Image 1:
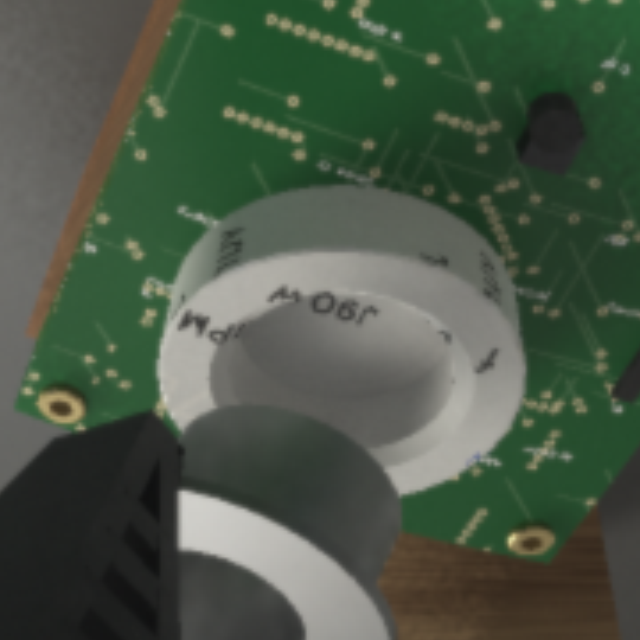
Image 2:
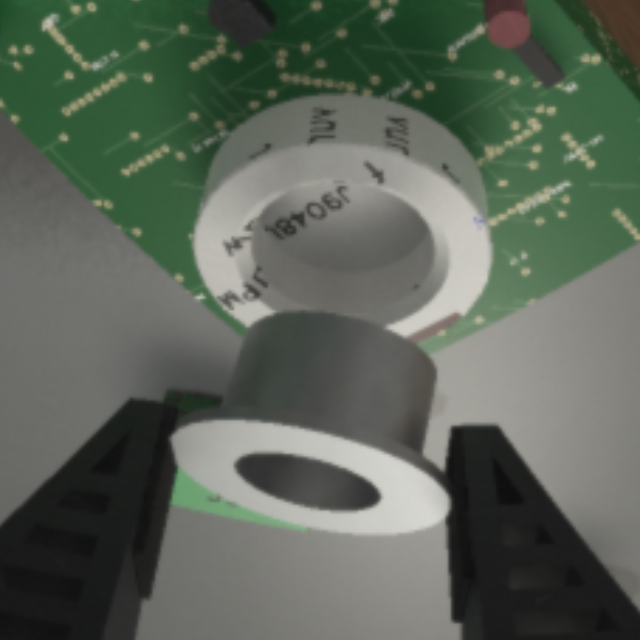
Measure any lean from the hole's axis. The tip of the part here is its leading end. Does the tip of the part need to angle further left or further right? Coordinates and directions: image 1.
Further left
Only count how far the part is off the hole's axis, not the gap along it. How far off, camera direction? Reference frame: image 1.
4 mm too far from the camera.
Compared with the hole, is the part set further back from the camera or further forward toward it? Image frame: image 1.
Further back
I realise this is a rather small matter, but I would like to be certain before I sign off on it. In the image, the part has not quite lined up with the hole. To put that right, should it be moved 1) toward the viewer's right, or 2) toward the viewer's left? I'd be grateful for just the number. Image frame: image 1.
1
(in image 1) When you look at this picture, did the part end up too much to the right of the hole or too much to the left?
left
